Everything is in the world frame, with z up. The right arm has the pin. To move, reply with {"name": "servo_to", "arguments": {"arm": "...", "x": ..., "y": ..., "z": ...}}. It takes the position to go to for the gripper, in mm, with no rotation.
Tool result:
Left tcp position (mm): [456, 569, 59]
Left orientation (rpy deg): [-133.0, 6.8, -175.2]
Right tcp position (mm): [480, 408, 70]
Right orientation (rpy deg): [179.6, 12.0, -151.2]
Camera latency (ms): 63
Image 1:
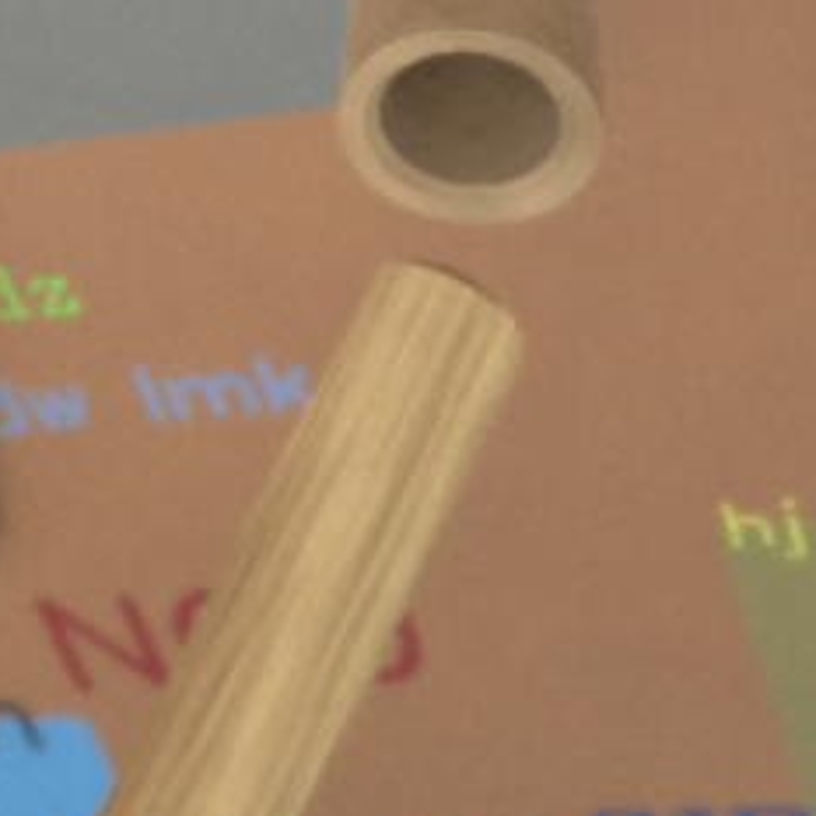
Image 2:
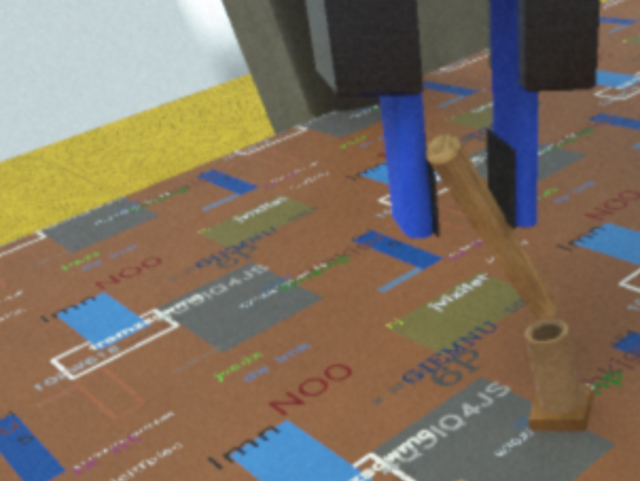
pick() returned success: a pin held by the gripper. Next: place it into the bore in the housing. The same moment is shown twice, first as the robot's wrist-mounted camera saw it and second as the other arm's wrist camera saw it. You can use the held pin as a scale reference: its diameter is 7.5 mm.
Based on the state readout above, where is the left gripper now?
[456, 569, 59]

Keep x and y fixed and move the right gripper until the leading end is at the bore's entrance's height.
{"name": "servo_to", "arguments": {"arm": "right", "x": 480, "y": 408, "z": 62}}

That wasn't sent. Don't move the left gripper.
{"name": "servo_to", "arguments": {"arm": "left", "x": 456, "y": 569, "z": 59}}
